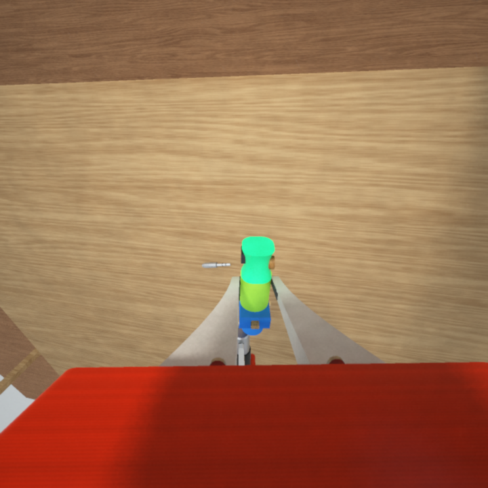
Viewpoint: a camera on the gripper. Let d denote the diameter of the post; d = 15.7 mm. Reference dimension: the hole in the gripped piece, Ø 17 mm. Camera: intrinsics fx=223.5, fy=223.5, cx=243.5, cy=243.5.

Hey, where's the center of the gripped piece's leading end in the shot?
(252, 325)
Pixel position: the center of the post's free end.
(241, 331)
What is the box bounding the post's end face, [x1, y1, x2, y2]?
[234, 325, 248, 338]
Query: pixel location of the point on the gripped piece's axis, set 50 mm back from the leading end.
(255, 287)
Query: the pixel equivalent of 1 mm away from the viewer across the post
0.9
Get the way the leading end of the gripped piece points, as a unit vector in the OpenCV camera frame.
[-0.02, 0.82, 0.57]
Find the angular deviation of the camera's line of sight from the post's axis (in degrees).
34°
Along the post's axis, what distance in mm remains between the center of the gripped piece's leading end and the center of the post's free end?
7 mm
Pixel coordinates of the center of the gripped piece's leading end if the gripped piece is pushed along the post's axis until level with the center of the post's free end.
(252, 330)
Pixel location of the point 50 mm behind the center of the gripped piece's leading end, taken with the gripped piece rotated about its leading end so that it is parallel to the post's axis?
(253, 287)
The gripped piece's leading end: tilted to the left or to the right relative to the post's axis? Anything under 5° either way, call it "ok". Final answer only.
ok
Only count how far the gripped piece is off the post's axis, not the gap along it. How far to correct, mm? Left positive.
10 mm
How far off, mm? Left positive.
-10 mm
